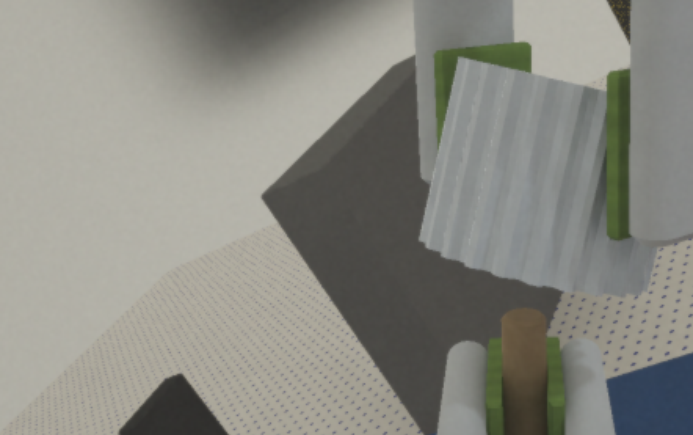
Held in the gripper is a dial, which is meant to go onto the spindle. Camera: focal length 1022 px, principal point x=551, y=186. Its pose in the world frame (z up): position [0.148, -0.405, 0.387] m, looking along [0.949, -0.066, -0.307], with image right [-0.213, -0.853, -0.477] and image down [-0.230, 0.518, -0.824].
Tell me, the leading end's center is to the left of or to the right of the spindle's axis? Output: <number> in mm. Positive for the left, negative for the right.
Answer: -1.3

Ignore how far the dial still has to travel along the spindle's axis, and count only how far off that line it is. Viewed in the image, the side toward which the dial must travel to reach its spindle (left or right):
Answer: Left

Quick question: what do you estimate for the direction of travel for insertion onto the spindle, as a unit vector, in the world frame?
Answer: [0.00, 0.48, -0.88]

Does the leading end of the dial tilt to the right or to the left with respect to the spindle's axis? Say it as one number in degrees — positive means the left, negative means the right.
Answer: 14

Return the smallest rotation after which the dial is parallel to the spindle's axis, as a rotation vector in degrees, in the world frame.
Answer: [-15, -4, -2]

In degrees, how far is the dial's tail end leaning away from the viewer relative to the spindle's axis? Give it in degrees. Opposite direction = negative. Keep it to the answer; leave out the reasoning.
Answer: 7

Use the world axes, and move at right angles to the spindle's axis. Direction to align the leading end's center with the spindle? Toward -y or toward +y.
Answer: +y

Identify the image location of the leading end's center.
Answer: x=533, y=261

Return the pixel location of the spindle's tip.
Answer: x=523, y=314

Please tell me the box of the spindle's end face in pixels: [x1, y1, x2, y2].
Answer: [505, 308, 541, 321]

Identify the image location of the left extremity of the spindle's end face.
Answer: x=505, y=314

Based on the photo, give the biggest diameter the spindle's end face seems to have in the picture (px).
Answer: 36

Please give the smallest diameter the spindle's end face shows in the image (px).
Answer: 13

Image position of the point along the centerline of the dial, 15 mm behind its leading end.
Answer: x=563, y=134

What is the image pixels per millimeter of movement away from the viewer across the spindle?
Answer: 3.1

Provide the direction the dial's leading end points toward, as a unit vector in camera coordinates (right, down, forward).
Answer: [-0.22, 0.97, 0.11]

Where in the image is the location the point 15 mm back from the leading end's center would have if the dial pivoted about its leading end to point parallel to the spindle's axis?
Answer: x=531, y=132
